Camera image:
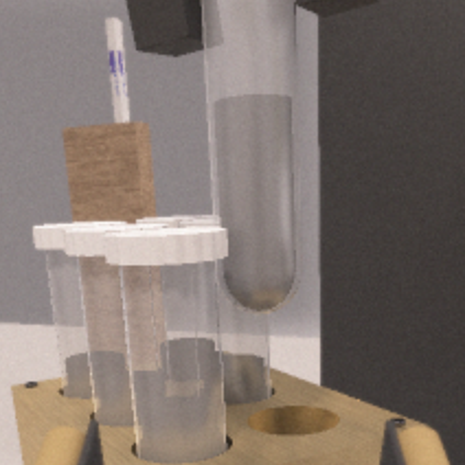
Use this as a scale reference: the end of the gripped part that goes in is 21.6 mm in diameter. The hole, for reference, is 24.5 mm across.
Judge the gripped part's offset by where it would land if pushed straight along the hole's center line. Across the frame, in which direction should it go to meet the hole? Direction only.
right

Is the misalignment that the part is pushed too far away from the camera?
Yes

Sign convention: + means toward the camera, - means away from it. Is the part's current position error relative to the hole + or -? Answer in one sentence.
The error is -.

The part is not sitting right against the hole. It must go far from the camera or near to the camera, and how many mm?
Near to the camera, by 3.0 mm.

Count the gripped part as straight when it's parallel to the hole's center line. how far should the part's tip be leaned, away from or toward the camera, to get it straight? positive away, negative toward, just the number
+4°

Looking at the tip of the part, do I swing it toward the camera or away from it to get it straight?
Away

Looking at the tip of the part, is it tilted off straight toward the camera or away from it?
Toward
